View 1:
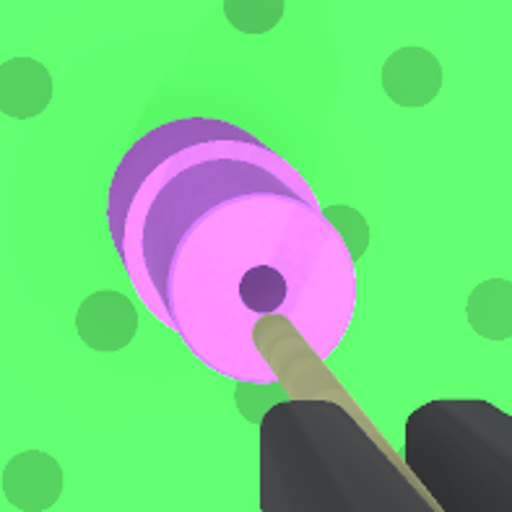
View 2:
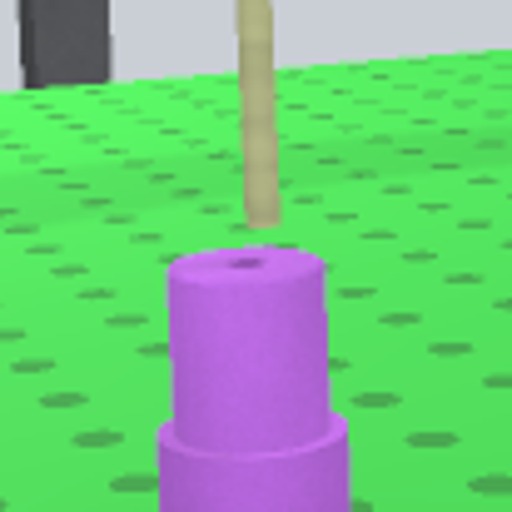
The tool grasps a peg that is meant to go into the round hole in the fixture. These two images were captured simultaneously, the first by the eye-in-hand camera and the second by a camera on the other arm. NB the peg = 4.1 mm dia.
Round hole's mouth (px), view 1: (262, 289)
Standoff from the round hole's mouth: 4 mm
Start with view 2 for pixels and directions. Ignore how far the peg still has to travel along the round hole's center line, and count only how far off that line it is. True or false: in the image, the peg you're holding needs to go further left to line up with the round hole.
True
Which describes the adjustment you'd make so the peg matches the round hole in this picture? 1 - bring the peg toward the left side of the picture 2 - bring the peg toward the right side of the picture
1
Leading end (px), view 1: (273, 334)
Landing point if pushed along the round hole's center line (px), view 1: (264, 322)
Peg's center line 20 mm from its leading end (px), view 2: (256, 52)
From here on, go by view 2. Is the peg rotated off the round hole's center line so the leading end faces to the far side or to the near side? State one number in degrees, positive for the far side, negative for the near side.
0
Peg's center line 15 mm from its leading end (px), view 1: (313, 387)
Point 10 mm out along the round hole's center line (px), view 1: (286, 318)
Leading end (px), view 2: (263, 224)
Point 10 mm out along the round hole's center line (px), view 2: (241, 177)
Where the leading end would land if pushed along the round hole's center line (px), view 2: (264, 258)
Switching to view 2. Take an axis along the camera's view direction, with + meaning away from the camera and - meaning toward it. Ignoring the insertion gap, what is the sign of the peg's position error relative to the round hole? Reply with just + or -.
+
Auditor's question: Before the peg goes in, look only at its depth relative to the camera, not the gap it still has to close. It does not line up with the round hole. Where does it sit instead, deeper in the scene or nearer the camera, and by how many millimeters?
Deeper in the scene, 2 mm
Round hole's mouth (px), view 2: (245, 263)
